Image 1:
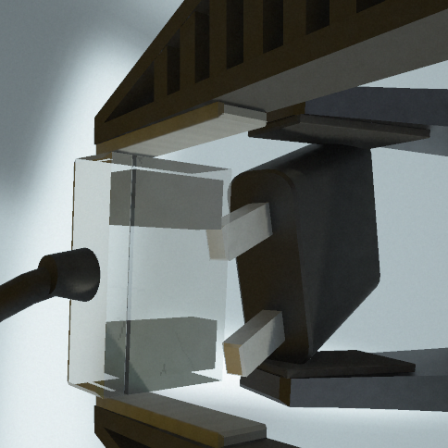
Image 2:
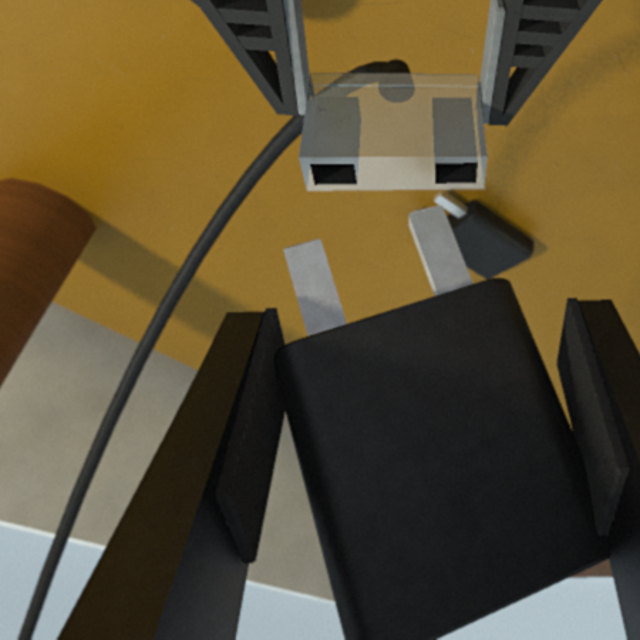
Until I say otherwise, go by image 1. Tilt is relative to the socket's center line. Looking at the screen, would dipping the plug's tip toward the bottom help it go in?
No
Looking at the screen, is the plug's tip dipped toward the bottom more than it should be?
Yes
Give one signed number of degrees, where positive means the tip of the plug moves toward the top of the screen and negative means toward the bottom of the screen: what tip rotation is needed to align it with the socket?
18.5
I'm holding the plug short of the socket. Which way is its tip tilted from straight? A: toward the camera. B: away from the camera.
A
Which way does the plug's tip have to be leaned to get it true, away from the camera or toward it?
Away
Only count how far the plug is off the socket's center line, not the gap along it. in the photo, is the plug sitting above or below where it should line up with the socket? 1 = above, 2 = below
2
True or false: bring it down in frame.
False
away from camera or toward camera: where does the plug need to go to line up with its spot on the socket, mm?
toward camera, 4.8 mm
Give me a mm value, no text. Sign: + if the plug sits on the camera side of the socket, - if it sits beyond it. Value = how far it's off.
-4.8
